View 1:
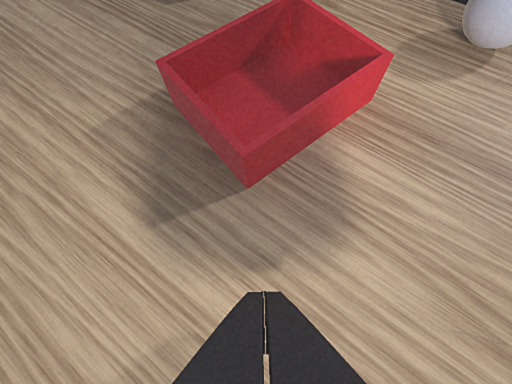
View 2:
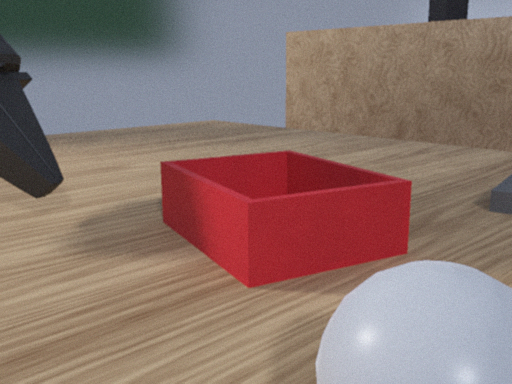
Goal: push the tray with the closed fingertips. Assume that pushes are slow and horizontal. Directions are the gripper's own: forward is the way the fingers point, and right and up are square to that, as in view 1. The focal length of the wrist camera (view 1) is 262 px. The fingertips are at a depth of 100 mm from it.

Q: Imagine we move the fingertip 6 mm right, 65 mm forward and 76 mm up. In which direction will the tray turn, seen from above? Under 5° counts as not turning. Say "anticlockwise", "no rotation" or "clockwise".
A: clockwise

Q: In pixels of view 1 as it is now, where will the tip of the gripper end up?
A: (267, 102)
